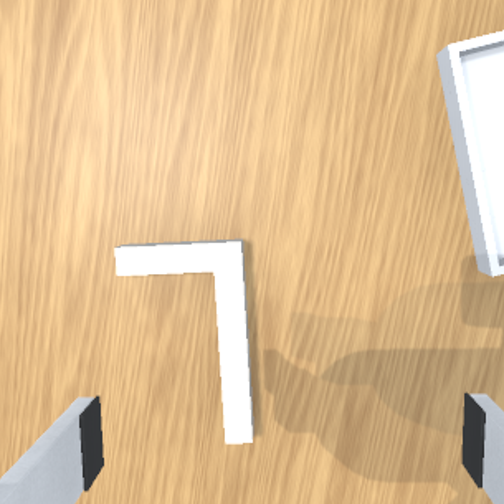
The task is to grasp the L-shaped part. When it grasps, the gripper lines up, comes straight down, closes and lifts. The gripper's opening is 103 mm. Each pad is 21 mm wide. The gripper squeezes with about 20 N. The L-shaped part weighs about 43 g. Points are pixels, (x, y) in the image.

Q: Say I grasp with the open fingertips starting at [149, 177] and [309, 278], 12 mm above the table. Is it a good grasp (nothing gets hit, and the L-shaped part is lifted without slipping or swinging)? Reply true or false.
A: false
